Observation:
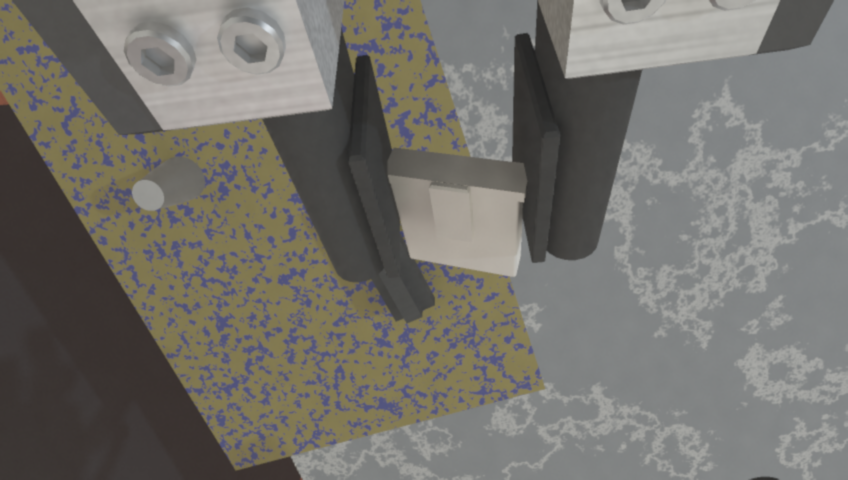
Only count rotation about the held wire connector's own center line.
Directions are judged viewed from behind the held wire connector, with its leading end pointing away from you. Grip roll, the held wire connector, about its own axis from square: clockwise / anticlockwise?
clockwise
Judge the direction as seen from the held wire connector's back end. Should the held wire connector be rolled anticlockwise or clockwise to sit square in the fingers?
anticlockwise
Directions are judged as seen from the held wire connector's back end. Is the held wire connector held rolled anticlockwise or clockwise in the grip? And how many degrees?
clockwise, 19°
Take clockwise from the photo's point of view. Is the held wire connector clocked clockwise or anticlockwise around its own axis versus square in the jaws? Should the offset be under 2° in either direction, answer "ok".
clockwise
